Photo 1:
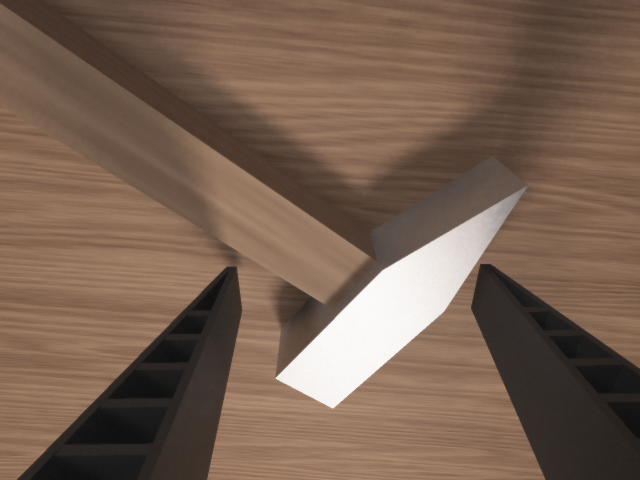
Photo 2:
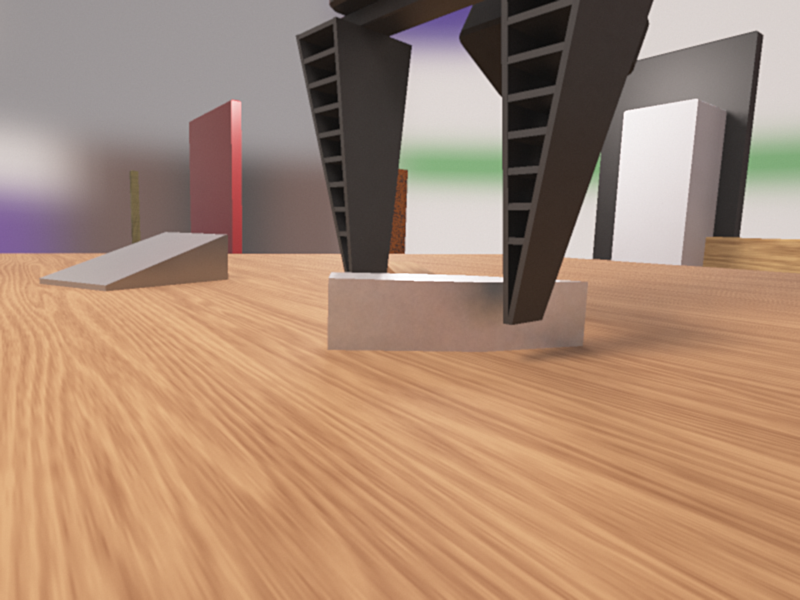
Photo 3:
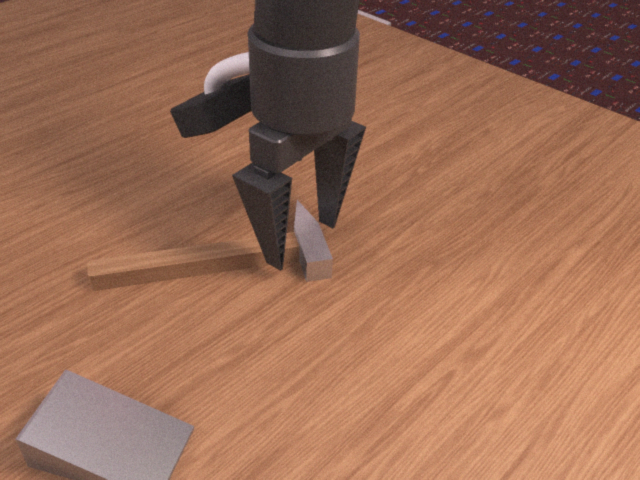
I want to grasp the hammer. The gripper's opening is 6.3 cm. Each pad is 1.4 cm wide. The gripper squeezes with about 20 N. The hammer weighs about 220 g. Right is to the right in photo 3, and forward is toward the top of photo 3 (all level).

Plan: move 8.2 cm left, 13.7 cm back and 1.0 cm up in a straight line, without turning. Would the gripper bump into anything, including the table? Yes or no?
Yes
